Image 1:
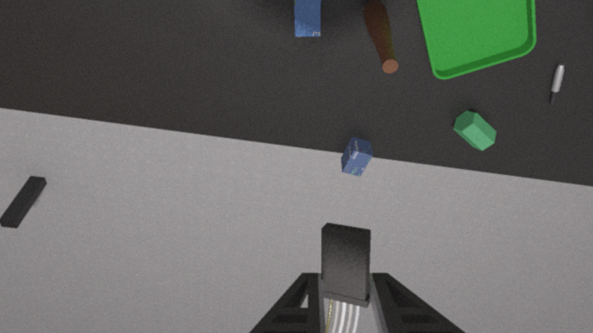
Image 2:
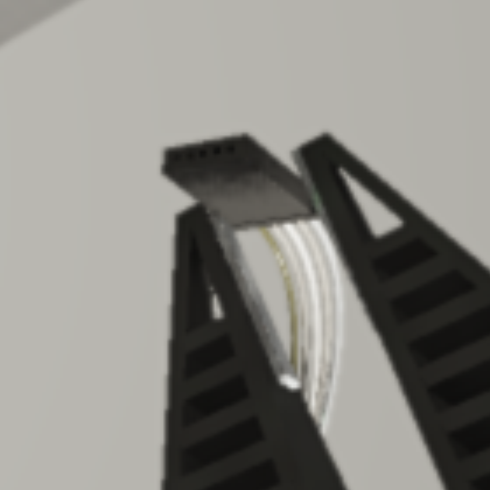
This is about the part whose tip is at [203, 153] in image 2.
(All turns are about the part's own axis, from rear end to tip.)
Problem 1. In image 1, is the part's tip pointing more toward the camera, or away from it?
Toward

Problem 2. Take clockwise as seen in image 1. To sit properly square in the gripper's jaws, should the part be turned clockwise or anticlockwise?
Anticlockwise
